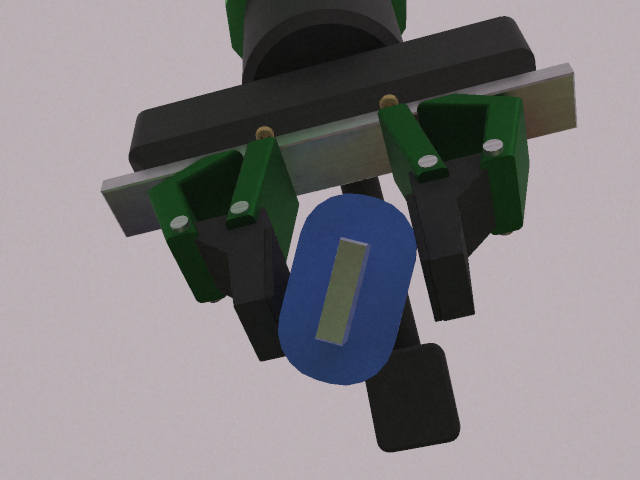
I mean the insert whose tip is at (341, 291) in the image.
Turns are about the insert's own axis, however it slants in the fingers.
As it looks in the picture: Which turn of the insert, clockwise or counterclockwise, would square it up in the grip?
Counterclockwise
